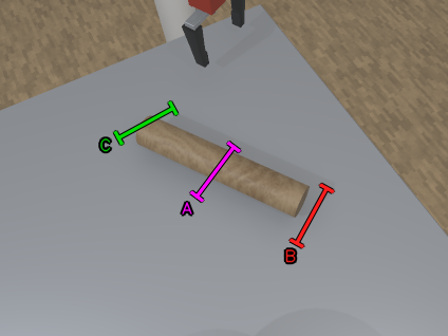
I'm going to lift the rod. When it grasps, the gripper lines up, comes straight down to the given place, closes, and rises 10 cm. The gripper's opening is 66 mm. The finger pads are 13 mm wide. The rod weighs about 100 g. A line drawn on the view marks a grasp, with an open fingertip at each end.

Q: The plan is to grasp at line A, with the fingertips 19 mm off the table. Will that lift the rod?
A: Yes
